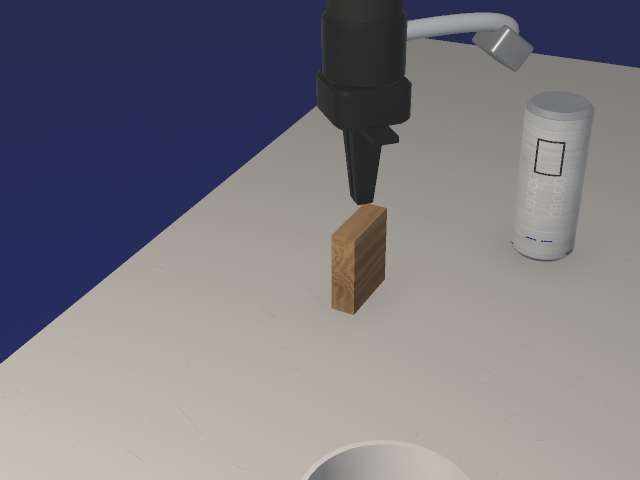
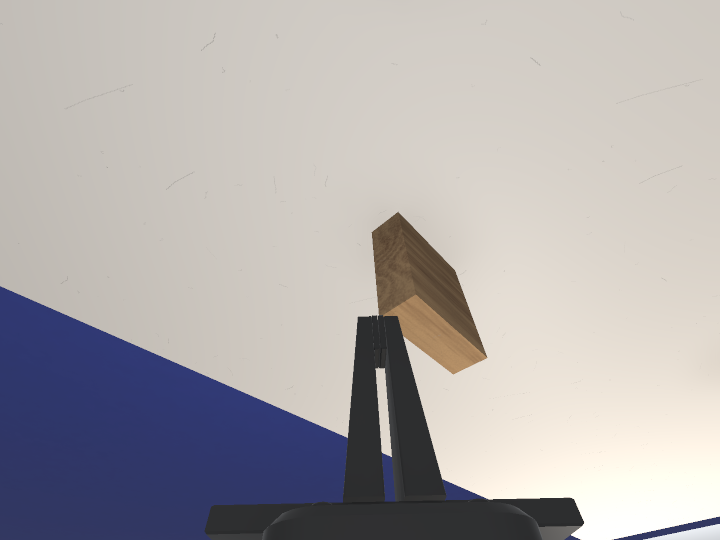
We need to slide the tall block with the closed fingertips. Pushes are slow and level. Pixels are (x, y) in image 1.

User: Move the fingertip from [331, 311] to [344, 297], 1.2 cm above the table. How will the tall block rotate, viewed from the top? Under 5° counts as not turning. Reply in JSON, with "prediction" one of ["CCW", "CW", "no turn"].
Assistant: {"prediction": "no turn"}
